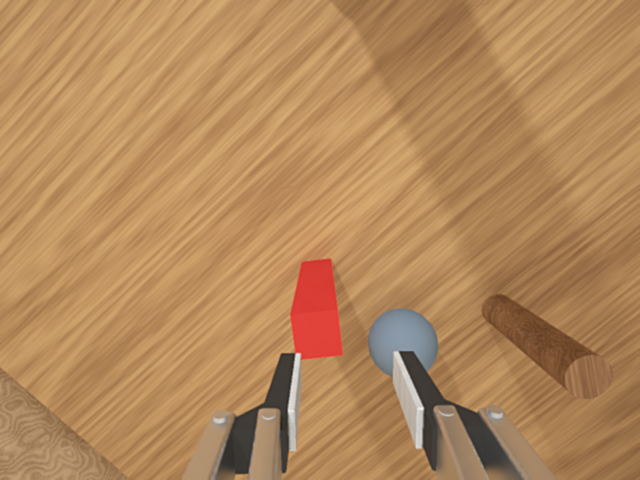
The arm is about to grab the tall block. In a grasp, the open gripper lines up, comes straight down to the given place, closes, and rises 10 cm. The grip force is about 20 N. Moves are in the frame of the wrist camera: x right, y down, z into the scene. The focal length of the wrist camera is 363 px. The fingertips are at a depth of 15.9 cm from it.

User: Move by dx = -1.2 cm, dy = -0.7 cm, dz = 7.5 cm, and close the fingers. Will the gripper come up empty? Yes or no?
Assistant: No

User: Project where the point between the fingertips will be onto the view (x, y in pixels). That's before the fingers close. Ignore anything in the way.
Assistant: (319, 316)
